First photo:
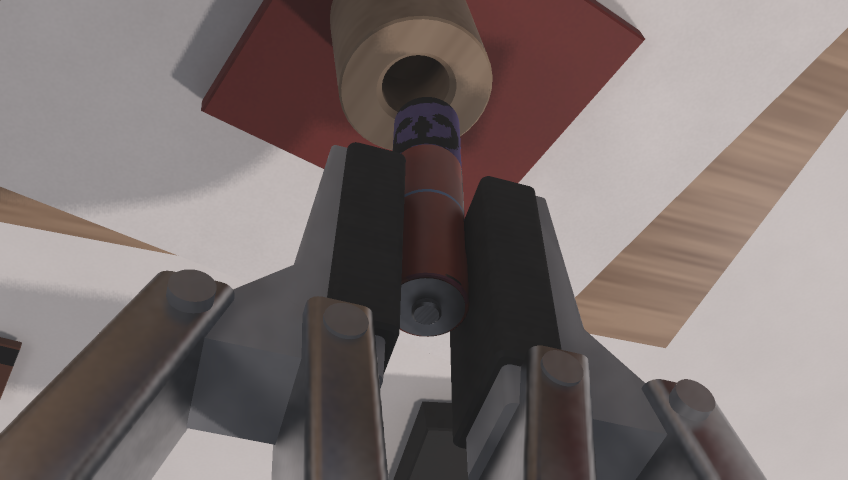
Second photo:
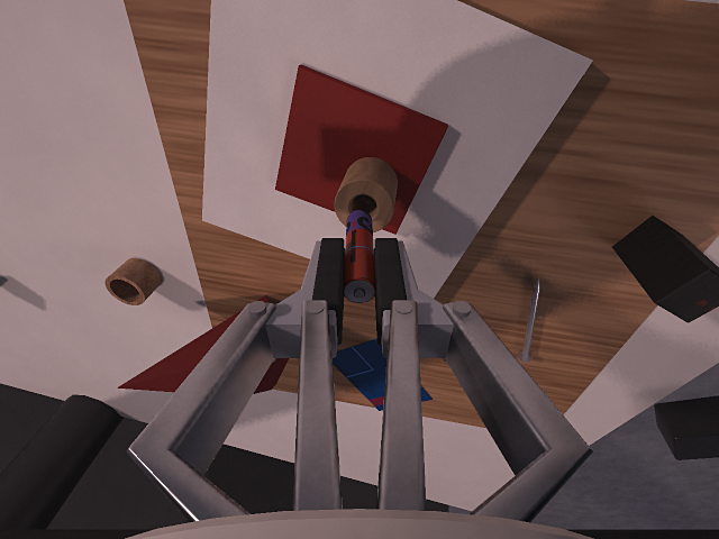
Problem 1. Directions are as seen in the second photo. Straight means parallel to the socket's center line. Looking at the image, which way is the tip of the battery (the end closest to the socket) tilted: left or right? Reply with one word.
left

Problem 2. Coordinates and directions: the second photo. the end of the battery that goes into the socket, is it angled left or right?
left

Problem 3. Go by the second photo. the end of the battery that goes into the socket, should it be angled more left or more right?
right
